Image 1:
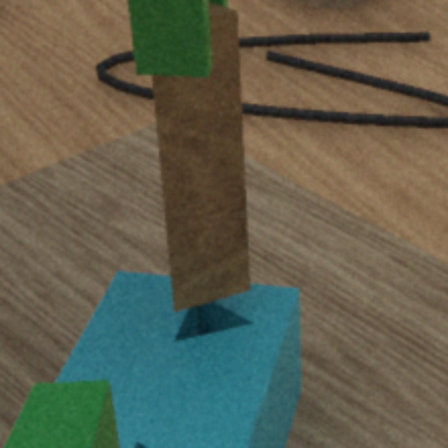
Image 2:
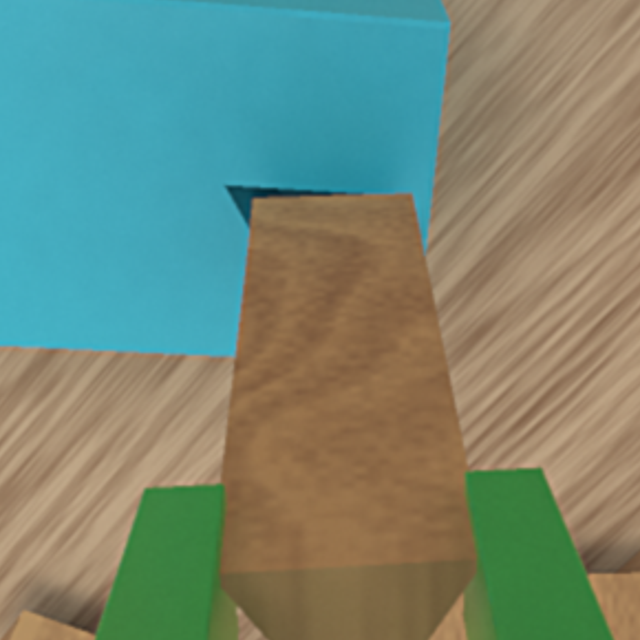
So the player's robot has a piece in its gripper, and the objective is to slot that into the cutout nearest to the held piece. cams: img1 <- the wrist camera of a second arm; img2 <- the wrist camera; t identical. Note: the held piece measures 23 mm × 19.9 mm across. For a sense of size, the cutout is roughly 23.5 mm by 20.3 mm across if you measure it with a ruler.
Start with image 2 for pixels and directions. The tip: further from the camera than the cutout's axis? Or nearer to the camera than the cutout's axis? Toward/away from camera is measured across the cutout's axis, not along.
nearer
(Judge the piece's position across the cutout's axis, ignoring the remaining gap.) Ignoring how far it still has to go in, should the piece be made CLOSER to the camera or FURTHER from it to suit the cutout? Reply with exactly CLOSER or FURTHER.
FURTHER
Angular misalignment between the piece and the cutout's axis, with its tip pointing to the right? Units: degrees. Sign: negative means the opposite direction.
0
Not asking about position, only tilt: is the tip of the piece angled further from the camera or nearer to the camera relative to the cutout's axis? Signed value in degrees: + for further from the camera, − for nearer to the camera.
0
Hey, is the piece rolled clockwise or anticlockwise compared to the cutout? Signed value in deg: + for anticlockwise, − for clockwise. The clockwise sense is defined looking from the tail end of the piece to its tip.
+6
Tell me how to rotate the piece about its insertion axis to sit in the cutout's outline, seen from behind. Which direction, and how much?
Clockwise, 6 degrees
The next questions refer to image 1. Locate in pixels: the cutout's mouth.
(208, 318)
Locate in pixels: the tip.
(204, 288)
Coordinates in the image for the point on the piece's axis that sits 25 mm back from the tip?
(198, 215)
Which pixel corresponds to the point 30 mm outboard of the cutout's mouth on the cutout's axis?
(201, 231)
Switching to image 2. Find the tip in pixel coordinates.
(335, 238)
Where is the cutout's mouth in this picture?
(300, 231)
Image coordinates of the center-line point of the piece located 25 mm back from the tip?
(338, 313)
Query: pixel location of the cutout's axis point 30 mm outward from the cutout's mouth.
(298, 320)
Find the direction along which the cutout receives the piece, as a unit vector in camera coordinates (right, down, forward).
[-0.08, -0.46, 0.88]
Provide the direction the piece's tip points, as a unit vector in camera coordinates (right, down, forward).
[-0.08, -0.46, 0.88]
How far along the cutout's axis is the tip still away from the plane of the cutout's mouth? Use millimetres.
6.7 mm
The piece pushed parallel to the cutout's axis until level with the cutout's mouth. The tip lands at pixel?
(334, 220)
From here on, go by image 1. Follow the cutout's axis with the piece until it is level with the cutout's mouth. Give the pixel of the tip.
(205, 307)
